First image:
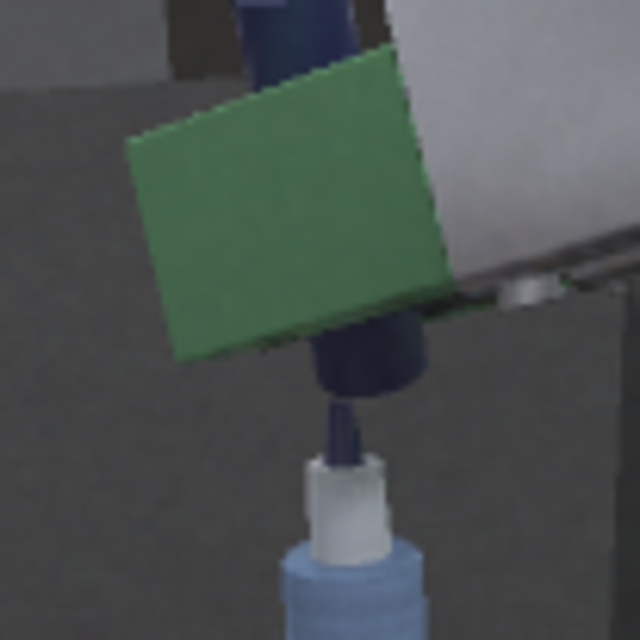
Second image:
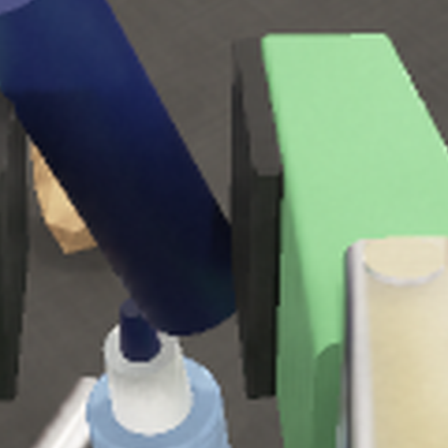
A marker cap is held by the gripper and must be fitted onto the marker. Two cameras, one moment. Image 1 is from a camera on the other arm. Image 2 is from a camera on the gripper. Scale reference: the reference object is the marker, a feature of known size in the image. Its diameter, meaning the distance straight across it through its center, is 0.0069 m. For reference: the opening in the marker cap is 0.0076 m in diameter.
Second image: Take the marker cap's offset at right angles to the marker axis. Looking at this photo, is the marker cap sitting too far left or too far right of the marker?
It's sitting too far right.
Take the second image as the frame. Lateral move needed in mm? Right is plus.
-5 mm
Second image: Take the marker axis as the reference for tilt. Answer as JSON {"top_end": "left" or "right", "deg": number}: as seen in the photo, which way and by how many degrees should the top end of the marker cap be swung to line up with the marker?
{"top_end": "right", "deg": 15}
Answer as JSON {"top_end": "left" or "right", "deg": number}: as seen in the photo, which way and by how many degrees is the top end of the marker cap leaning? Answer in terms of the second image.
{"top_end": "left", "deg": 15}
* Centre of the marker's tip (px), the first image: (340, 403)
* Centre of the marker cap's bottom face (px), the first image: (374, 373)
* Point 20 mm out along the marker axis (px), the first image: (324, 168)
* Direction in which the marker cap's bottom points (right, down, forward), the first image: [0.21, 0.93, 0.30]
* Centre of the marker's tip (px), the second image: (132, 307)
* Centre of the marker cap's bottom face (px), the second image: (197, 290)
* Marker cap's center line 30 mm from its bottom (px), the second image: (43, 29)
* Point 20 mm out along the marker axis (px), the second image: (97, 131)
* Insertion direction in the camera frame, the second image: [0.12, 0.82, 0.57]
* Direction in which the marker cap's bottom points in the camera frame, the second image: [0.37, 0.76, 0.54]
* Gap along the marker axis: 1 mm
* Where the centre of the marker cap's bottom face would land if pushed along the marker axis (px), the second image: (198, 300)
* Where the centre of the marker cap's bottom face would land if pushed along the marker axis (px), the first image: (375, 388)
